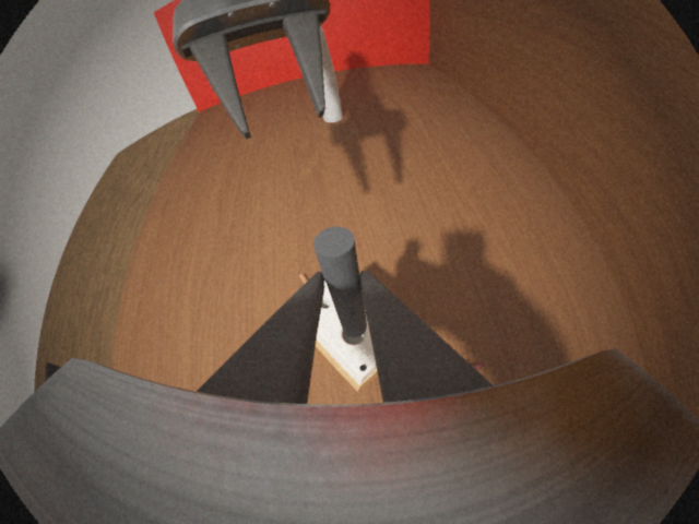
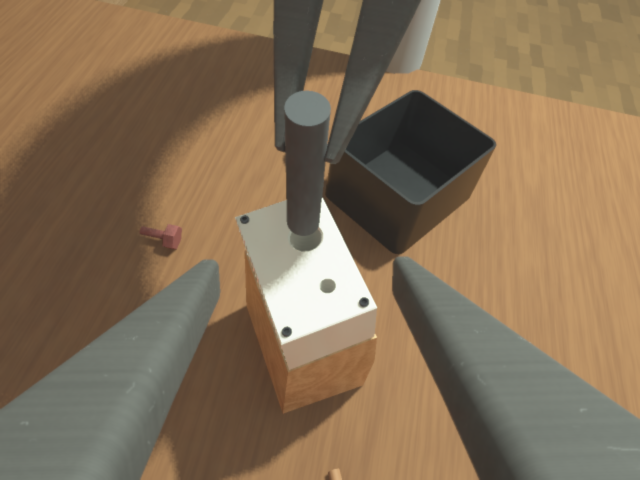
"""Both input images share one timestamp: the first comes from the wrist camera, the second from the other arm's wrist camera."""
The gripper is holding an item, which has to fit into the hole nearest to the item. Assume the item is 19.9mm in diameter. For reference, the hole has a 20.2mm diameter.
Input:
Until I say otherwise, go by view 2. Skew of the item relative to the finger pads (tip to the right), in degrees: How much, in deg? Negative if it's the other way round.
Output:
-7
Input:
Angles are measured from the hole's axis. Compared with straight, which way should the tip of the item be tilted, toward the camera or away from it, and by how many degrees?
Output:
Toward the camera, 6°
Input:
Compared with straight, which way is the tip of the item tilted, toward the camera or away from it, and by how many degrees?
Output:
Away from the camera, 6°
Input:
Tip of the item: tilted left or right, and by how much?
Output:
Left by 5°
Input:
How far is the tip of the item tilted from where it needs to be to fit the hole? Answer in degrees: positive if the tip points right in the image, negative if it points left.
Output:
-5°
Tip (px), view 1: (354, 326)
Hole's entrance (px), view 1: (353, 333)
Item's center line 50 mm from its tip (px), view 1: (346, 293)
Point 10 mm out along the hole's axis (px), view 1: (354, 329)
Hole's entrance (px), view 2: (305, 236)
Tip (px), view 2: (303, 221)
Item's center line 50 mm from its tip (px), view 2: (305, 172)
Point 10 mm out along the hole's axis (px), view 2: (304, 227)
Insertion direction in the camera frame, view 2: [0.06, 0.54, 0.84]
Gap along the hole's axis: 16.9 mm
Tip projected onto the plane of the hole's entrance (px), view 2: (305, 236)
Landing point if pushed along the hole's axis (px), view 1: (353, 333)
